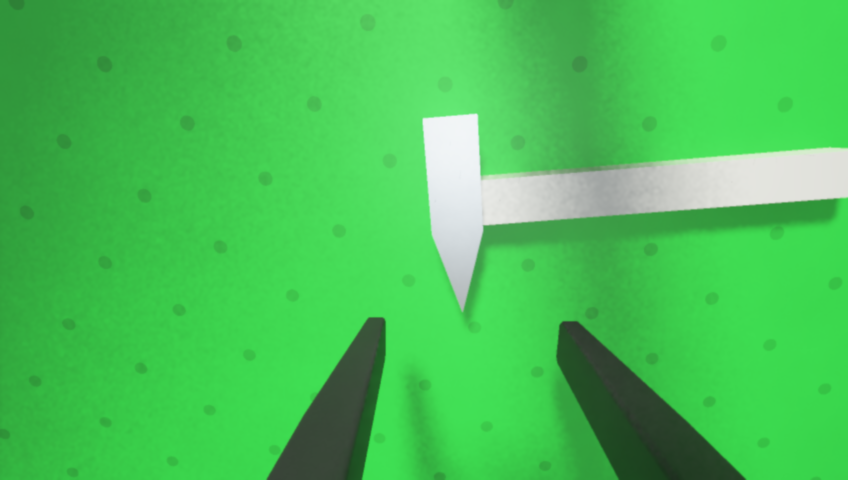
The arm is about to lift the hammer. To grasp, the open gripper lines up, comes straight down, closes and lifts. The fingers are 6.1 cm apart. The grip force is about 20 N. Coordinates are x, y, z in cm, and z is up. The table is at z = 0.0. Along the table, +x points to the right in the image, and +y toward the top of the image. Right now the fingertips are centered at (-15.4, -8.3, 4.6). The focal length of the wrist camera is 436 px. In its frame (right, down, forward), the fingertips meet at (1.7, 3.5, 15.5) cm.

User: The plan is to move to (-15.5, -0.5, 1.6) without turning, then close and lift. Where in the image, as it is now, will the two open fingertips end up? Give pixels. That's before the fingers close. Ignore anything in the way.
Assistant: (387, 113) and (549, 115)

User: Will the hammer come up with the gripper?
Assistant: Yes.

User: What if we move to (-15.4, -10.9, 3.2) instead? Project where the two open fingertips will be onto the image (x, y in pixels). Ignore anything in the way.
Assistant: (390, 380) and (543, 383)

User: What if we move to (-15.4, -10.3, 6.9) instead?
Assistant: (380, 428) and (573, 433)

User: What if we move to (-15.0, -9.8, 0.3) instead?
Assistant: (406, 323) and (539, 326)
